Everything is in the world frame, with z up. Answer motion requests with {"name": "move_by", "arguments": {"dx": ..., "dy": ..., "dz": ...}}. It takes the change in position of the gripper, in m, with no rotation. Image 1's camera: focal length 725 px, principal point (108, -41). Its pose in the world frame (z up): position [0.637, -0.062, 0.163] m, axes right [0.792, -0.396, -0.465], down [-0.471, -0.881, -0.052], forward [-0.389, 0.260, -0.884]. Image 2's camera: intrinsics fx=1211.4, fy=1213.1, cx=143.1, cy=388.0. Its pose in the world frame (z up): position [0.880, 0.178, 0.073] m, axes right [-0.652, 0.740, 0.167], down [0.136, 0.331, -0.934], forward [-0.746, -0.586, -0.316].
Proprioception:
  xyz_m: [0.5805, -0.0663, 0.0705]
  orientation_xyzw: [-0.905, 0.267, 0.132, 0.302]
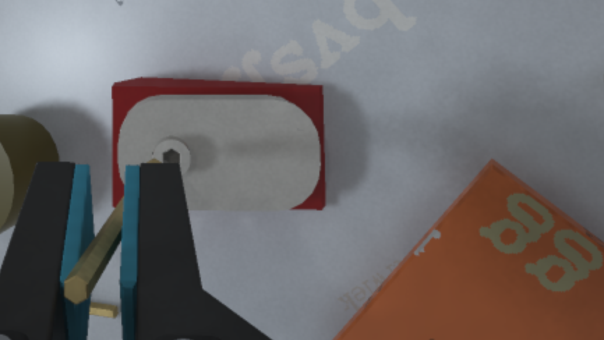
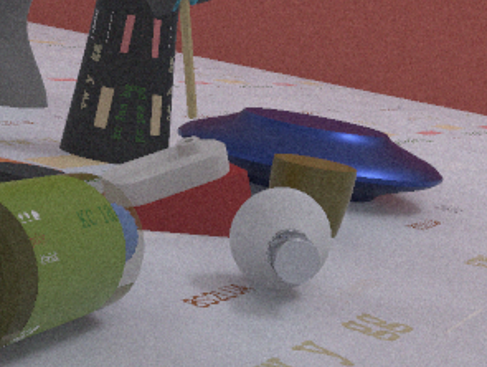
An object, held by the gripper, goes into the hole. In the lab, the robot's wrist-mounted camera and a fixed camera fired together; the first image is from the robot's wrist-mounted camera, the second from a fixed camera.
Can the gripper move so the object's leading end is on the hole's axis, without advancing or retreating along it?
{"name": "move_by", "arguments": {"dx": 0.0028, "dy": -0.0013, "dz": -0.0014}}
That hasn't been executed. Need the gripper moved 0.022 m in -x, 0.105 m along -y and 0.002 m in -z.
{"name": "move_by", "arguments": {"dx": -0.0220, "dy": -0.1050, "dz": -0.0020}}
